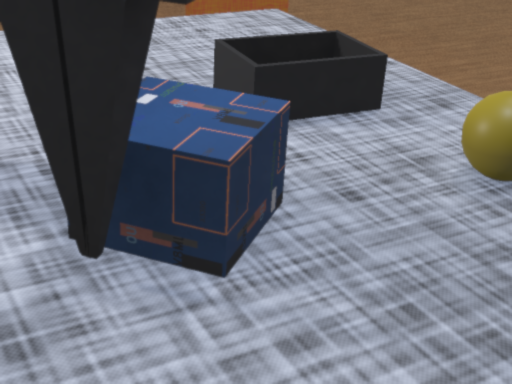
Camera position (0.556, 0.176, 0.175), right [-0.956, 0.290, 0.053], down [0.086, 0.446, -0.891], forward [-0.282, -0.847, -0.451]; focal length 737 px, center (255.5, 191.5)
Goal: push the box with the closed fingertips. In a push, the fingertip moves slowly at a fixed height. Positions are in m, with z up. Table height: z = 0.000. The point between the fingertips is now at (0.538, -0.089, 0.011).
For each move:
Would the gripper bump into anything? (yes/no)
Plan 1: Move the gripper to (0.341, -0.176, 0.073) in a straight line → yes
